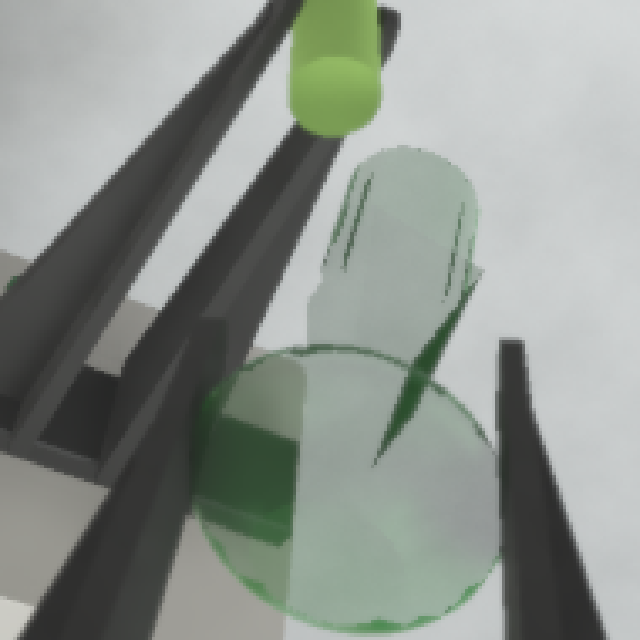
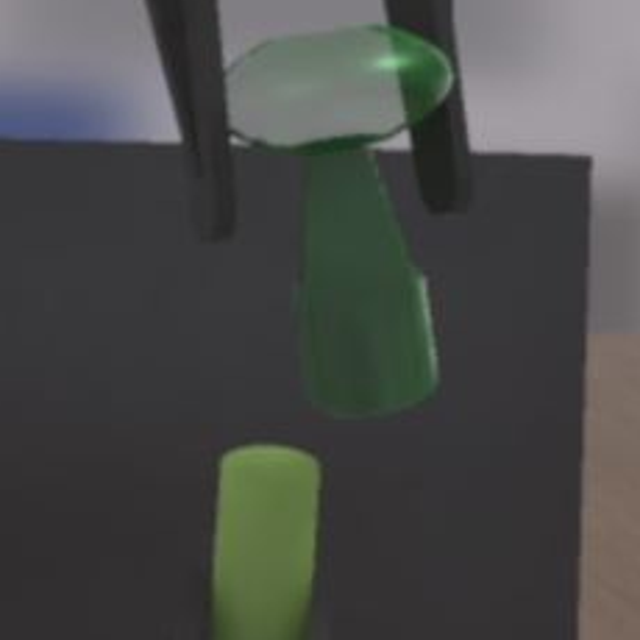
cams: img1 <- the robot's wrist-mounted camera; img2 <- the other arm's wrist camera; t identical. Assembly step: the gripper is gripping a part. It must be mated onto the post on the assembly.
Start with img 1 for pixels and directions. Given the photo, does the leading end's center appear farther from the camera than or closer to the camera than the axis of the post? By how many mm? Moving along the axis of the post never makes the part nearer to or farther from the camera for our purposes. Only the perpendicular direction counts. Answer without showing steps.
8.4 mm farther

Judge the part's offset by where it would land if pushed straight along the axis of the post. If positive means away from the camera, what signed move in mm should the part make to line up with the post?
-8.4 mm

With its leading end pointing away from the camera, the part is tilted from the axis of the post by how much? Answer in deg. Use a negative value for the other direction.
1

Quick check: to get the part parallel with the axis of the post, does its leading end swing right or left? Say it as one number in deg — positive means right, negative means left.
-13

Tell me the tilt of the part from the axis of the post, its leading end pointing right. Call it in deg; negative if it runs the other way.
13

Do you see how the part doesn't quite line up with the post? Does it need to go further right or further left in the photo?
It needs to go further left.

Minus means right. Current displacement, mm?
-9.9 mm
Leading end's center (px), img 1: (412,202)
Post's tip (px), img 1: (334,97)
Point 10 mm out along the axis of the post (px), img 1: (334,145)
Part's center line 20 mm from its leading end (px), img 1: (383,324)
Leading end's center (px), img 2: (371,387)
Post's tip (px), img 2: (270,464)
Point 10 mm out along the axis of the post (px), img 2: (275,388)
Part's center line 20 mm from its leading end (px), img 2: (350,239)
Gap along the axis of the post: 11.6 mm
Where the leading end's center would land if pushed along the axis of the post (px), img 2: (365,477)
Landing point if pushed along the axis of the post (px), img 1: (407,143)

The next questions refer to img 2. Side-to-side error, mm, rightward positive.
12.8 mm

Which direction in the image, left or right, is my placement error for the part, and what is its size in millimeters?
Right, 12.8 mm
